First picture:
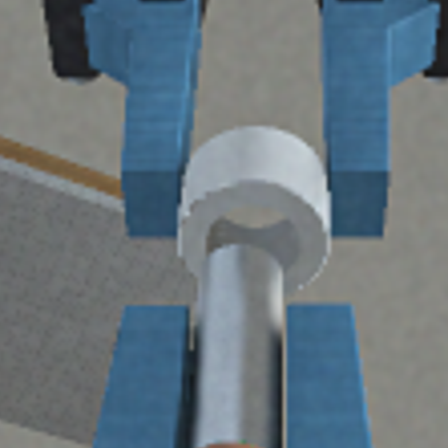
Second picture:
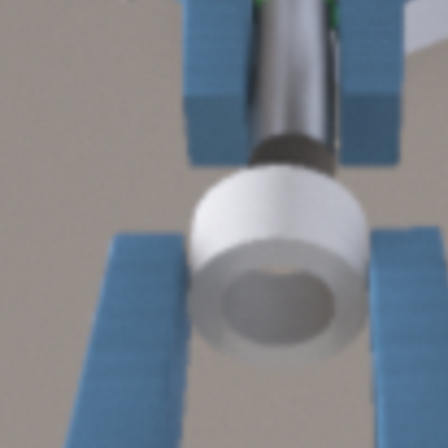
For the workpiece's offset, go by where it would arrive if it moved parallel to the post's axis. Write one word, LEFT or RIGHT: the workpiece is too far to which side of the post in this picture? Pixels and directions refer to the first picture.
RIGHT
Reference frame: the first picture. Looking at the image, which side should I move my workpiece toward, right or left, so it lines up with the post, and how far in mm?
Left, 1.4 mm
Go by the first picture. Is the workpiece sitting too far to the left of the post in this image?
No
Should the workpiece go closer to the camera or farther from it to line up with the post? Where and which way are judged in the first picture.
Closer
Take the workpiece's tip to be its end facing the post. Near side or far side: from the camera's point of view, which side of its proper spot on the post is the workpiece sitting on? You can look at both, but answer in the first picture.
Far side
